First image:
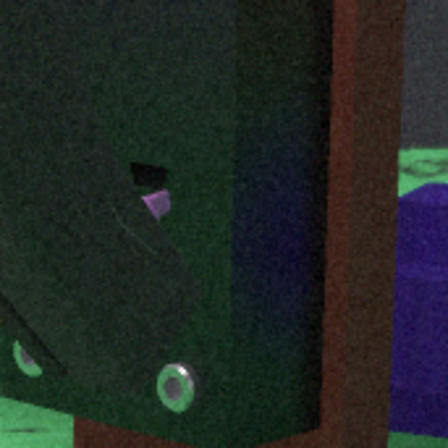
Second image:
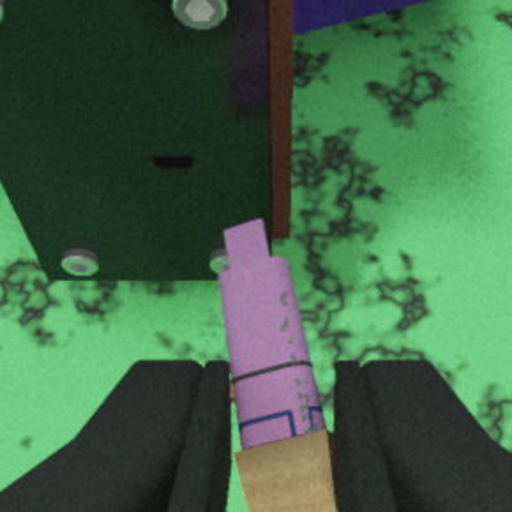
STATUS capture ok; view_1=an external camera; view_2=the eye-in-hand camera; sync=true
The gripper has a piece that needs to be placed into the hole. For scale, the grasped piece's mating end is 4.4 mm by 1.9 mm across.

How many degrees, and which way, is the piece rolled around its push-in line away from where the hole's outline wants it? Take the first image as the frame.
20.6° counterclockwise.

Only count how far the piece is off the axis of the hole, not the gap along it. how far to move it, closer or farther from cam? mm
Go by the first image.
farther, 7.3 mm

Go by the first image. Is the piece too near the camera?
Yes

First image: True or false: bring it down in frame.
False

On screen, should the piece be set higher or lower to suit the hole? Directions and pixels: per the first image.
higher

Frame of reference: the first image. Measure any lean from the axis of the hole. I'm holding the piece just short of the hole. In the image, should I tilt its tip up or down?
Down

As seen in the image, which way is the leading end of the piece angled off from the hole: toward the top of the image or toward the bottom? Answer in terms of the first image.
top

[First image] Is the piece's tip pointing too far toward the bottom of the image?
No

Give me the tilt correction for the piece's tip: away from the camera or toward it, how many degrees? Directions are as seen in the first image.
Toward the camera, 7.5°

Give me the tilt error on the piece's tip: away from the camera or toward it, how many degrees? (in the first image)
Away from the camera, 7.5°

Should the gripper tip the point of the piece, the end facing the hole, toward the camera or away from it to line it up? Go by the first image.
Toward the camera
